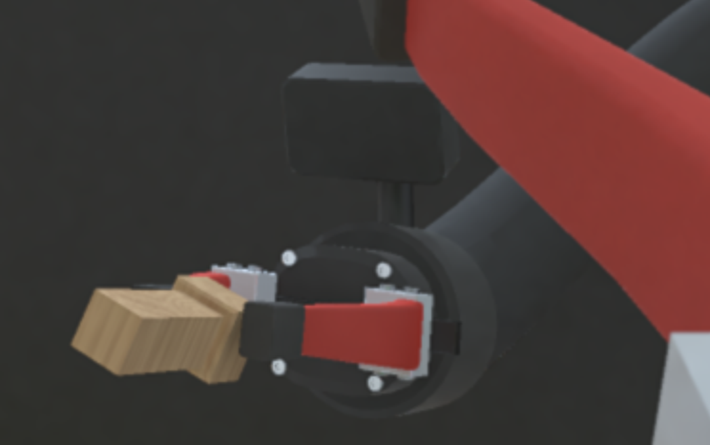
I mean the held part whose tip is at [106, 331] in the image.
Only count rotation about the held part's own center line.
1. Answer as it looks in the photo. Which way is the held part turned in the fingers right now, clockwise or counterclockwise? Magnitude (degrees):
20 degrees clockwise
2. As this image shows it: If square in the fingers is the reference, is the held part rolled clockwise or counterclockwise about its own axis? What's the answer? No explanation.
Clockwise
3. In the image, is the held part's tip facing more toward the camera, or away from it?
Toward
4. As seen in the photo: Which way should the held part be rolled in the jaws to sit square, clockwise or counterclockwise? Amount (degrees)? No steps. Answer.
20 degrees counterclockwise
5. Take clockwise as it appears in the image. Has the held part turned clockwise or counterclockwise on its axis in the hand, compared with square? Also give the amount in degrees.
20 degrees clockwise
